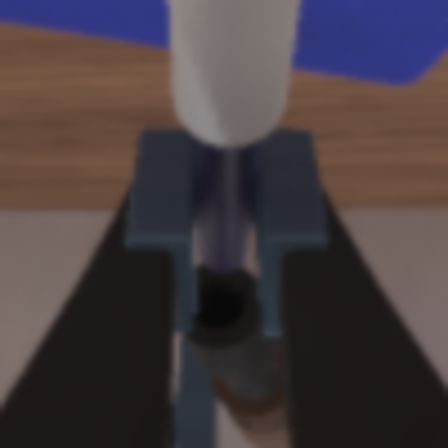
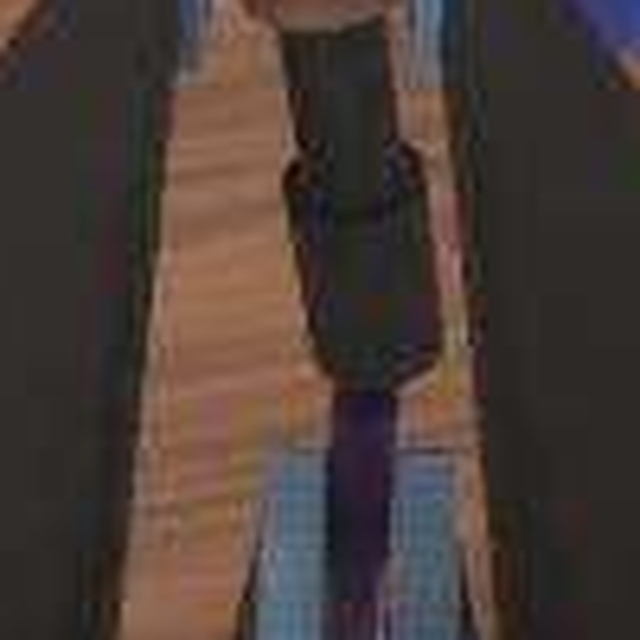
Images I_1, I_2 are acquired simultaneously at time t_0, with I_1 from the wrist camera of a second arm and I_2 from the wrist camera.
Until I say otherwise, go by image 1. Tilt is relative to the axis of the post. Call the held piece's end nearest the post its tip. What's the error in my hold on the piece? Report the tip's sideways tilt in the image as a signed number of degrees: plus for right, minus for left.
-9°
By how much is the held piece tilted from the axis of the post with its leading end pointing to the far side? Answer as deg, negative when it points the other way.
-1
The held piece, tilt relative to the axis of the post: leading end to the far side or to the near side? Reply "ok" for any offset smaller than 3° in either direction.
ok
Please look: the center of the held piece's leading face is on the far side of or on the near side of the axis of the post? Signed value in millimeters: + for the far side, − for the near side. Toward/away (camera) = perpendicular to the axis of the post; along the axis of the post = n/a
-4.2
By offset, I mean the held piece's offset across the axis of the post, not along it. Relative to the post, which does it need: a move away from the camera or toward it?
away
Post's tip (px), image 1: (223, 246)
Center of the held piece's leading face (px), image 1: (217, 303)
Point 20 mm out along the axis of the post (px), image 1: (221, 292)
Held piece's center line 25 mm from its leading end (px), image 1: (241, 349)
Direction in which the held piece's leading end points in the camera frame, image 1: [-0.13, -0.44, -0.89]
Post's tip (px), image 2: (365, 399)
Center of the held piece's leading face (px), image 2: (378, 345)
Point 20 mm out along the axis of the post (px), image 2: (375, 254)
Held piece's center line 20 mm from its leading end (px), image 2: (355, 186)
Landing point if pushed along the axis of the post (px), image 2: (372, 428)
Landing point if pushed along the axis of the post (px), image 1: (218, 276)
